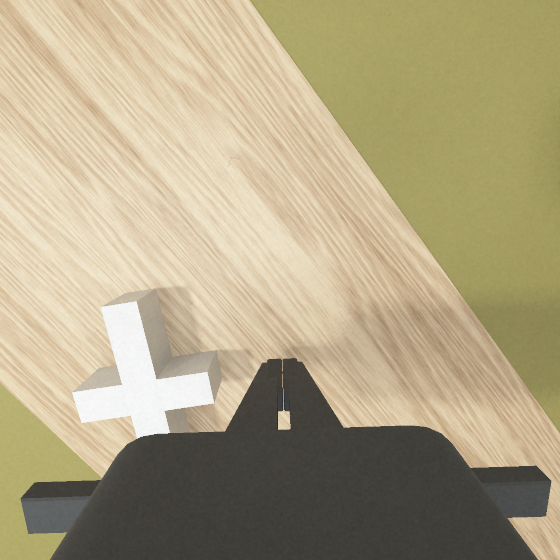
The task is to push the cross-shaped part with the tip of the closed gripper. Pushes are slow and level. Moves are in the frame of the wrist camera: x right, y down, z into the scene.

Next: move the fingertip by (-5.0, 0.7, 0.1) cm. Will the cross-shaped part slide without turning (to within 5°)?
Yes
